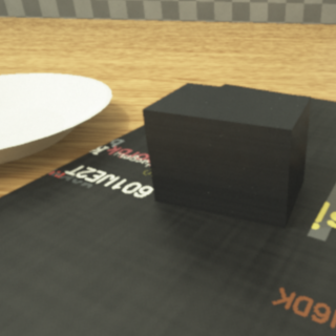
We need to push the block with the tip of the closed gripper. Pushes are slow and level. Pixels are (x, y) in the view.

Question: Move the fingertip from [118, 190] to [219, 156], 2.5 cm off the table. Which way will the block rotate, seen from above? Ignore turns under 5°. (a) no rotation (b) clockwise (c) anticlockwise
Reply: b
